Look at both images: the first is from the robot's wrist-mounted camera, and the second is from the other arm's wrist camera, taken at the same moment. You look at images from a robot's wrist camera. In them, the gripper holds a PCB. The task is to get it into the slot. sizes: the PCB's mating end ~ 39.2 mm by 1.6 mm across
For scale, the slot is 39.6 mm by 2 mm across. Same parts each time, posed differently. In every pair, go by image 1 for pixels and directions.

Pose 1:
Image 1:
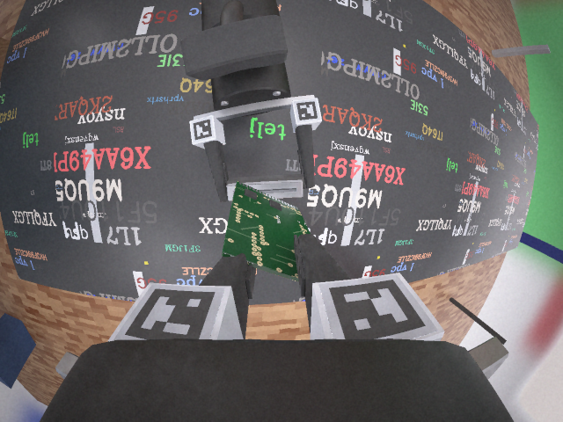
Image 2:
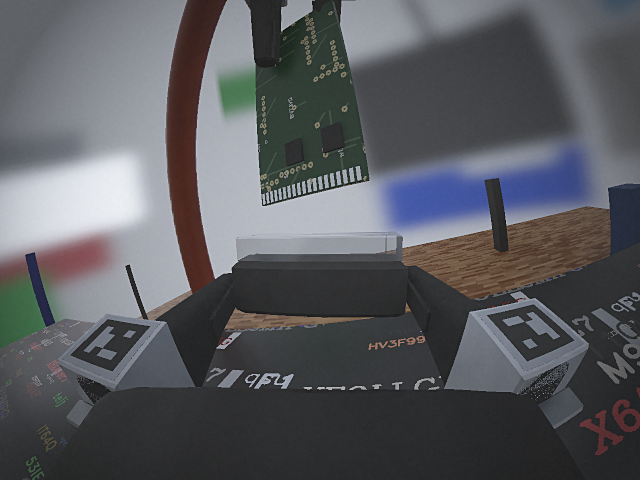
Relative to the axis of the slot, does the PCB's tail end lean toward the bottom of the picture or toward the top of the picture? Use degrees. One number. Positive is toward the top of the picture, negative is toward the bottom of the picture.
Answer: -7

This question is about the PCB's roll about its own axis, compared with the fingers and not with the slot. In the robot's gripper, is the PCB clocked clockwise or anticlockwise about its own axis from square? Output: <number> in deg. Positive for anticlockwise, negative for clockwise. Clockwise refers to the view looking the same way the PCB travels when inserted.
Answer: -30

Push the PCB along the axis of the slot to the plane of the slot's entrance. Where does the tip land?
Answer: (268, 191)

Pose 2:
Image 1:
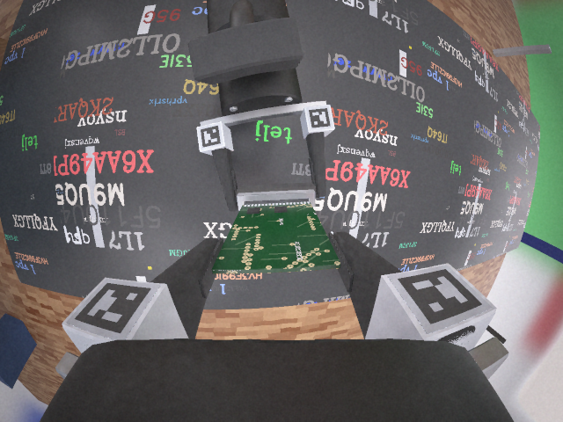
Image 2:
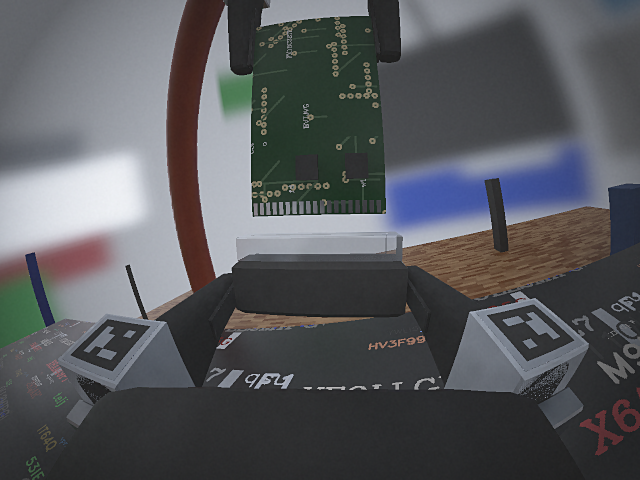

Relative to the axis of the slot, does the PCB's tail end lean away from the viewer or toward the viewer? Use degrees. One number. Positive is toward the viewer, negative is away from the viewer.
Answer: 0

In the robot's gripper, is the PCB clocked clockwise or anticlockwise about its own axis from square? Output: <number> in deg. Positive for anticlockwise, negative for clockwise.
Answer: 0

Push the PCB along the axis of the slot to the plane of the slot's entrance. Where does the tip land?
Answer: (276, 201)
